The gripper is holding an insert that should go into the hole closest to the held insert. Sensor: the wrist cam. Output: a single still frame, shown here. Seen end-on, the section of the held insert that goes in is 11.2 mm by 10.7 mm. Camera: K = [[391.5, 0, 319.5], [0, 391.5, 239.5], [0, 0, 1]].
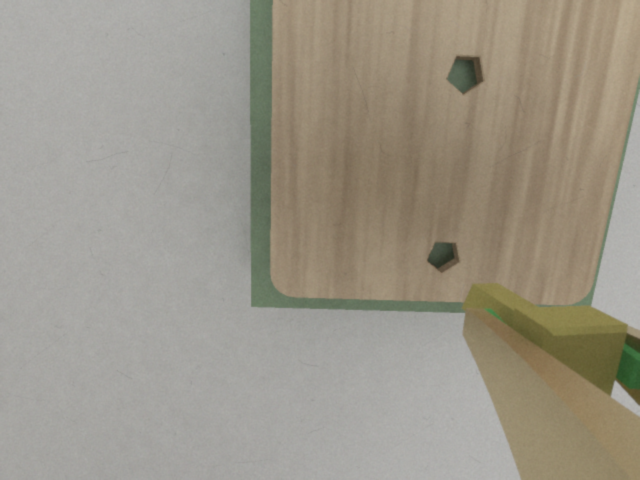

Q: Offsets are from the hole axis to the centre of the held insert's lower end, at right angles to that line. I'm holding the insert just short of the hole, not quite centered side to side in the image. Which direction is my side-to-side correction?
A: Rightward.
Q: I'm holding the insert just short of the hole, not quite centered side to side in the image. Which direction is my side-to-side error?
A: Leftward.
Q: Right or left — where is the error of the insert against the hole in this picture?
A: Left
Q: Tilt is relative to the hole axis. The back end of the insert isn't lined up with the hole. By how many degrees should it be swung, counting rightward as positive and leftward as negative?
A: -8°
